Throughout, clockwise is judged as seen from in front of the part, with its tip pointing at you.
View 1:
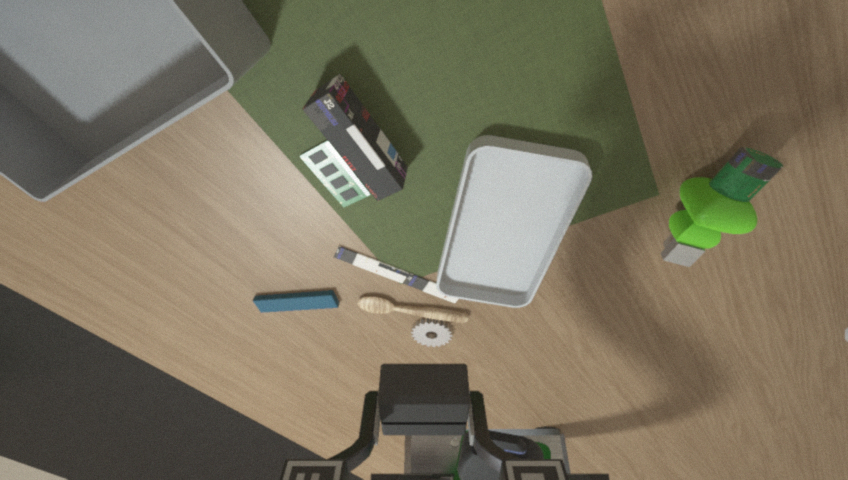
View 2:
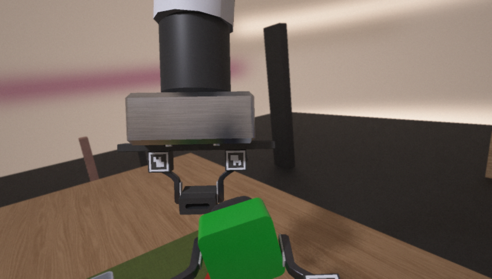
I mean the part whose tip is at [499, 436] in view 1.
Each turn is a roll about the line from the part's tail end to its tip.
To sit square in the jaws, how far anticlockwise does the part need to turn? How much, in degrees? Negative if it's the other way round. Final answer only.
14
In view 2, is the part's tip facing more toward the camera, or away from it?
Away
